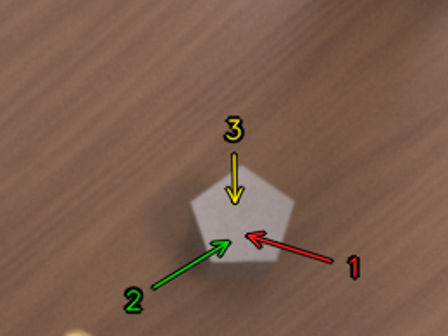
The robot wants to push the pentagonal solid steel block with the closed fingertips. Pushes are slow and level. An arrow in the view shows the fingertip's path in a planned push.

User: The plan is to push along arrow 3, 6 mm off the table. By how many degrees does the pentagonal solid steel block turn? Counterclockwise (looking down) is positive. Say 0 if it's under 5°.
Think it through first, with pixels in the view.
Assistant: The push goes from (234, 154) to (235, 202).
In the view, it goes mostly down.
The center of mass is at (238, 230). Projected to the push's height, it's at (236, 237).
The push's line passes through the center of mass.
Pushing down, through the center of mass, slides it with almost no turn.
Answer: 0
